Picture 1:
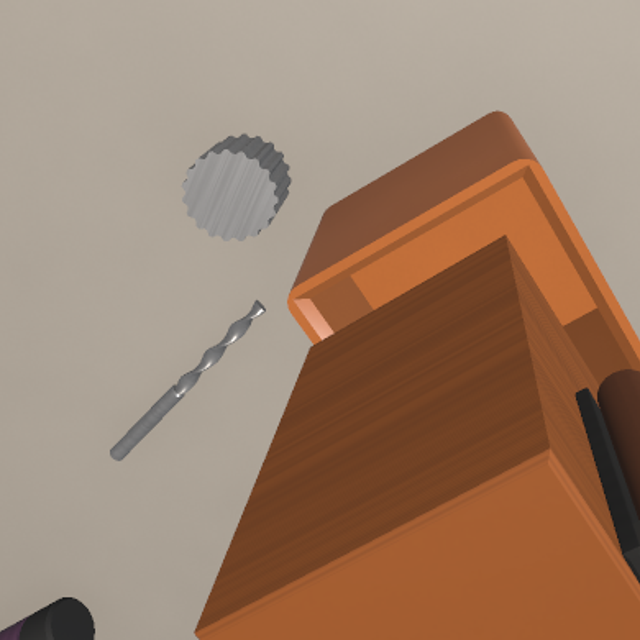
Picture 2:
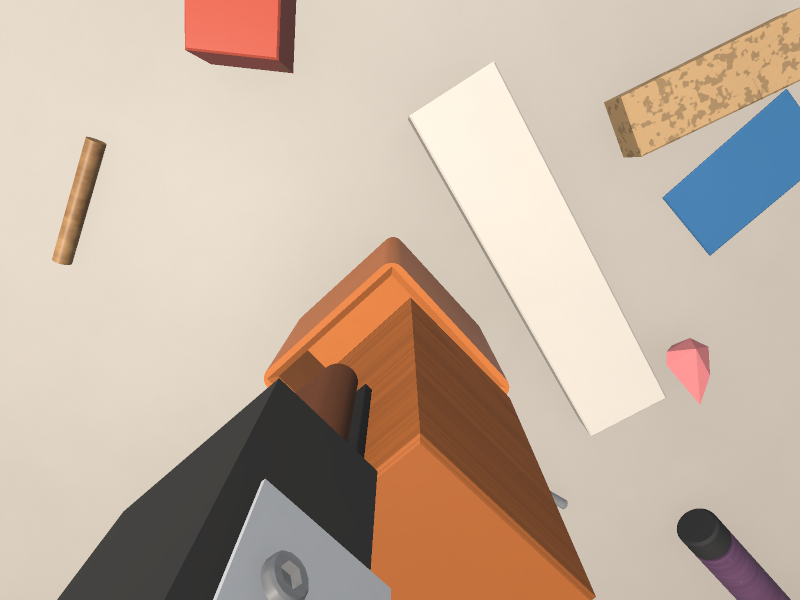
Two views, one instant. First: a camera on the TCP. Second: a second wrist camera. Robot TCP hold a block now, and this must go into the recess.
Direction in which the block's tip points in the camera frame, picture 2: [0.00, -0.30, 0.95]
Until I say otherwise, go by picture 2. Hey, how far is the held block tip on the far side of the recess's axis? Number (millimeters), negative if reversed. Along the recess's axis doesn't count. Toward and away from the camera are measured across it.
+1.0
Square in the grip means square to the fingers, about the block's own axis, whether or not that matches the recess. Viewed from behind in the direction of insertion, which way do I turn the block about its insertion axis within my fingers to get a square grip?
Clockwise
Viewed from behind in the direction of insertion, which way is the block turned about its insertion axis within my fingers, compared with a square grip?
Anticlockwise
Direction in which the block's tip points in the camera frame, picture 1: [0.00, -0.30, 0.95]
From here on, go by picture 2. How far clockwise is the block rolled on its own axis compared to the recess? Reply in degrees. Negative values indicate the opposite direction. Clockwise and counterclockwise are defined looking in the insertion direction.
-1
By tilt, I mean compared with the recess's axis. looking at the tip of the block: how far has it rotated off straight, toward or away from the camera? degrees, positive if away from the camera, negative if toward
-2°
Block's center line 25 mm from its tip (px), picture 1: x=467, y=458
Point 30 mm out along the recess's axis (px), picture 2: x=384, y=438
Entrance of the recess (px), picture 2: x=387, y=383
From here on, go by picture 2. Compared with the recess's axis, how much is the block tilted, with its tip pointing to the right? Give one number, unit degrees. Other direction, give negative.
0
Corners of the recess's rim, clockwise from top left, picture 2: x=276, y=379, x=391, y=276, x=496, y=388, x=382, y=479
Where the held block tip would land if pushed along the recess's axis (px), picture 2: x=406, y=387
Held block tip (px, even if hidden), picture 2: x=407, y=394
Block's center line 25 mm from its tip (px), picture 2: x=408, y=445
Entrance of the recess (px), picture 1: x=476, y=340
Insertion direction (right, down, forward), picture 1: [-0.04, -0.31, 0.95]
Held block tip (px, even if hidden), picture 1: x=465, y=378
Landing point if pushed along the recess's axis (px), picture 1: x=464, y=366
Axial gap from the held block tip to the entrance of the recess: 4.6 mm
